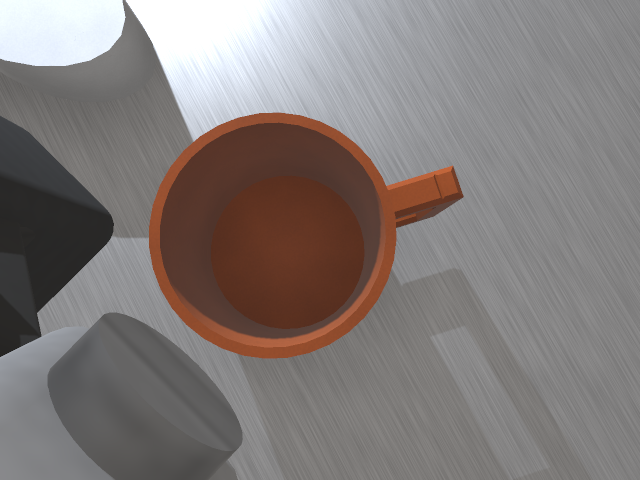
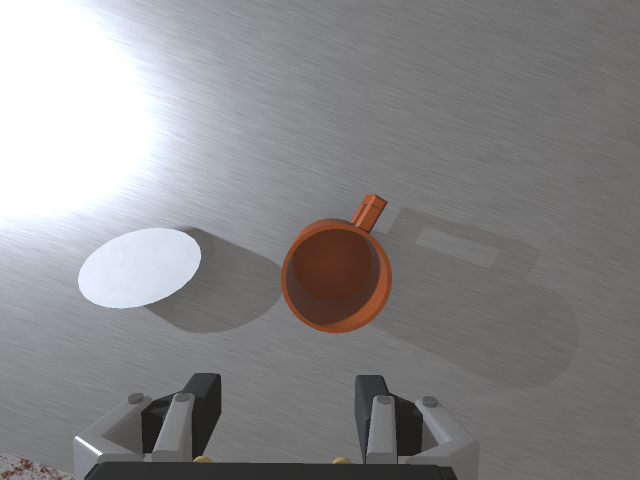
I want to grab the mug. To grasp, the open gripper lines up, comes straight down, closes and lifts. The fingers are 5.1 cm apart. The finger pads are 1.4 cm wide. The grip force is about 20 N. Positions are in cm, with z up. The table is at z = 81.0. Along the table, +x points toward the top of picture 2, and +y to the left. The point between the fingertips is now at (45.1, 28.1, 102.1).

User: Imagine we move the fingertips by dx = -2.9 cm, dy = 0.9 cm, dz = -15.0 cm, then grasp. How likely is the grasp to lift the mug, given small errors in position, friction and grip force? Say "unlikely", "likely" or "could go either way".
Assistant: unlikely

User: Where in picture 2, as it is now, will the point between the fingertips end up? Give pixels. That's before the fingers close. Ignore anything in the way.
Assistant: (292, 330)

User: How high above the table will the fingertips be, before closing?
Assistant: 6.1 cm
